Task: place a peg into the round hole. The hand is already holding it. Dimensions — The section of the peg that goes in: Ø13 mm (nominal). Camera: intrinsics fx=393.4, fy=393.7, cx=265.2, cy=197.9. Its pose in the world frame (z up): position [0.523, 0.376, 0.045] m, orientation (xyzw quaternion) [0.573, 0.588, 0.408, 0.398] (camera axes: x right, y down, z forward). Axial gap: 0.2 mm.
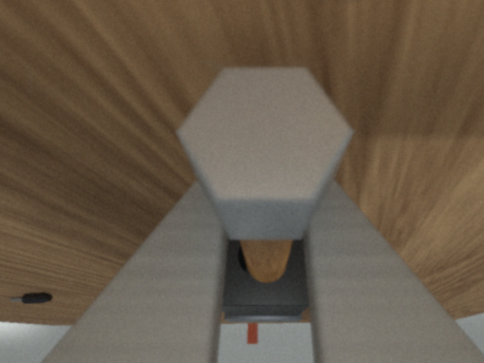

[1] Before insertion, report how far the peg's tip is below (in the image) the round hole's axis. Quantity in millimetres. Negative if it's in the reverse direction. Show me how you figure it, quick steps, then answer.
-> Tip at (266, 263), round hole at (258, 255)
Gap along the axis ≈ 0.2 mm
Pushed straight in, it lands at (266, 263)
Its miss has a component of 8.3 px toward the bottom of the picture
Scale that way ≈ 2.96 px/mm
Offset = 8.3 / 2.96 = 2.8 mm
So: +2.8

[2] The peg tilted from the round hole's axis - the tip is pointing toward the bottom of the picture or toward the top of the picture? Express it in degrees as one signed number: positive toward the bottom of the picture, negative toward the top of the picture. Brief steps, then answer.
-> Tip at (266, 263)
50 mm back along its center line: (266, 220)
If it were straight, that would be at (267, 217)
The difference has a component of 2.4 px toward the bottom of the picture
At about 4.47 px/mm, that's 2.4 / 4.47 = 0.5 mm
Its tail end leans asin(0.5 / 50) = 1° that way, so its tip points toward the top of the picture
So: -1

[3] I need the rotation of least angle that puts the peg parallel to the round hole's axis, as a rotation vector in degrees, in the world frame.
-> [0, -1, 0]

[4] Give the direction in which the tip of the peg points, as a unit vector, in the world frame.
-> [1.00, 0.03, -0.01]

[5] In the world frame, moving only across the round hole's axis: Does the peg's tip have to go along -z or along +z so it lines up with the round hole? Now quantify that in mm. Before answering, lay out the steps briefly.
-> Move right ≈ -2.6 mm, along [-0.03, 1.00, 0.00]
Move toward the bottom of the picture ≈ -2.8 mm, along [0.00, 0.00, 1.00]
z: -2.6 × 0.0 + -2.8 × 1.0 = -2.8 mm
So: -z, 2.8 mm
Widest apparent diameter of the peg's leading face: 30 px
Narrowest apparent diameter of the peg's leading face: 30 px
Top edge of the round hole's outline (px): (258, 234)
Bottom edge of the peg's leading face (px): (266, 278)
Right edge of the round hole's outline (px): (279, 255)
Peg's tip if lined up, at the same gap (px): (258, 255)
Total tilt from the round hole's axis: 1°
